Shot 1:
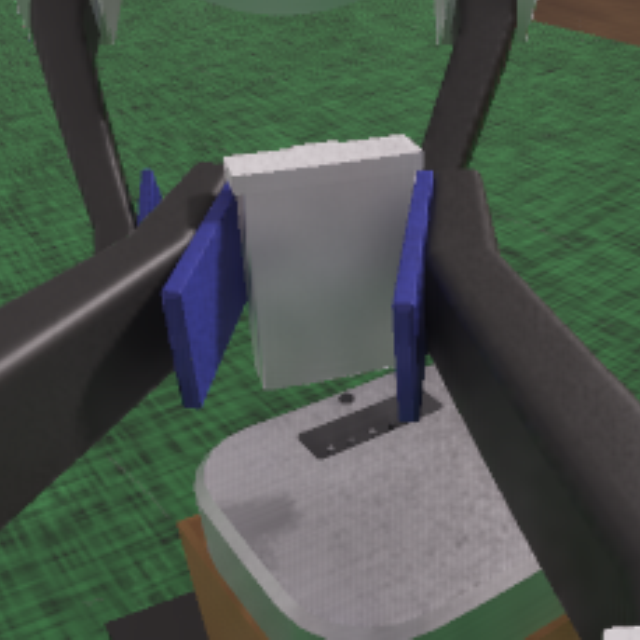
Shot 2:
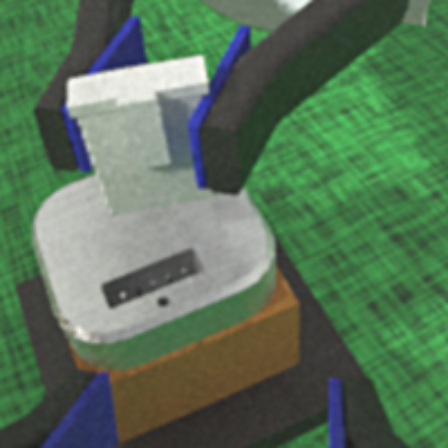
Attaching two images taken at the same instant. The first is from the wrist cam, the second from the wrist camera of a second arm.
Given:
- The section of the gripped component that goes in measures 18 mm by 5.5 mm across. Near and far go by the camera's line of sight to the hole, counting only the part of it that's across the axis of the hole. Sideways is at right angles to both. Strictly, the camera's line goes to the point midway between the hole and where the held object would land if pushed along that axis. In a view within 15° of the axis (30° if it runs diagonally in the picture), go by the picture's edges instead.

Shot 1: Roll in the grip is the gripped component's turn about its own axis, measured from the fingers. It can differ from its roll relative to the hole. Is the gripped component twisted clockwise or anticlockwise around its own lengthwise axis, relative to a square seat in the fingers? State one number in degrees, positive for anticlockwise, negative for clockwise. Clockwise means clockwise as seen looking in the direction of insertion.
24
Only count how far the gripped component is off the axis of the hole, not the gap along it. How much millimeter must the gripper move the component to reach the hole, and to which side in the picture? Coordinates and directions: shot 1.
3.1 mm to the right
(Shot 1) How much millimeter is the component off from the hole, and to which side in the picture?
3.1 mm to the left
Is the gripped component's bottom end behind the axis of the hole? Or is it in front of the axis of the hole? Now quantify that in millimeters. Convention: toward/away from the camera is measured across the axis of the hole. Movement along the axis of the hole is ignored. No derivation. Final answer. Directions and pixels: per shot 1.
7.2 mm in front
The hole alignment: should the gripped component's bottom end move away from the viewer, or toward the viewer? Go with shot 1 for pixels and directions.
away
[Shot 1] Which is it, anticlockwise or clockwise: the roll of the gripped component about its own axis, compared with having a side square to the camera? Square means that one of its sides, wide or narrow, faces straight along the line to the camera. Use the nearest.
anticlockwise
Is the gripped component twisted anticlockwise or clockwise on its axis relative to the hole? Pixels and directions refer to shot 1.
clockwise
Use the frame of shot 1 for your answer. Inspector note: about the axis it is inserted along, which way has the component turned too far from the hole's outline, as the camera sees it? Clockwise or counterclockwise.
clockwise
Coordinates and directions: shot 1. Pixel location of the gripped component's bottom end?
x=339, y=365
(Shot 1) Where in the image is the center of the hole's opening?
x=371, y=422
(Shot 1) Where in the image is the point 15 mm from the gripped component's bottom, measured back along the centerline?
x=328, y=244
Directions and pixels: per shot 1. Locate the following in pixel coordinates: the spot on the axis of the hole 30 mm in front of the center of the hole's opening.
x=355, y=207
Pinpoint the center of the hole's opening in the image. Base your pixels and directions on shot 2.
x=151, y=277
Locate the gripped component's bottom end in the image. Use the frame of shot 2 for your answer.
x=162, y=195
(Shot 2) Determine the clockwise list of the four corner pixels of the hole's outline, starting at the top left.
x=99, y=284, x=193, y=246, x=205, y=270, x=109, y=310
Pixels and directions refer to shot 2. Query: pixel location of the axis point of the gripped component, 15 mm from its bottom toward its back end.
x=147, y=131
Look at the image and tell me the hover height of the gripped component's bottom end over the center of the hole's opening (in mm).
13.9
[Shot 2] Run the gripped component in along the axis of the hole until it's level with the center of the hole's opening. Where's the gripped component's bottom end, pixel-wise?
x=174, y=245
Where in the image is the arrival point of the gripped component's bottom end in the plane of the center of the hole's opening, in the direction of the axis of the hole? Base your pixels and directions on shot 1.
x=348, y=459
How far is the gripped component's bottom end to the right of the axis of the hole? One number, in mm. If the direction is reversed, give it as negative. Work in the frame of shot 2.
5.5
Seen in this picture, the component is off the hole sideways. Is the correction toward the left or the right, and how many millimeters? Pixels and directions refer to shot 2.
Toward the left, 5.5 mm
